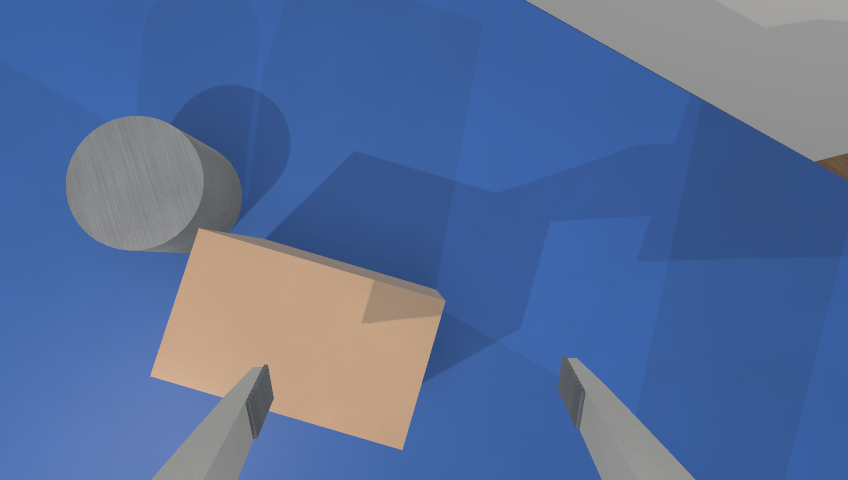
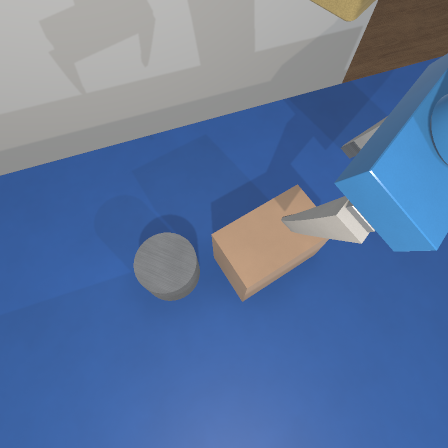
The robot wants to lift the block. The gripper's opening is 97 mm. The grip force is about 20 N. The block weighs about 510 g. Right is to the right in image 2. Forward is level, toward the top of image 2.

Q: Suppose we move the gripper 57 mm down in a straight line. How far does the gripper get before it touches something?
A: About 35 mm
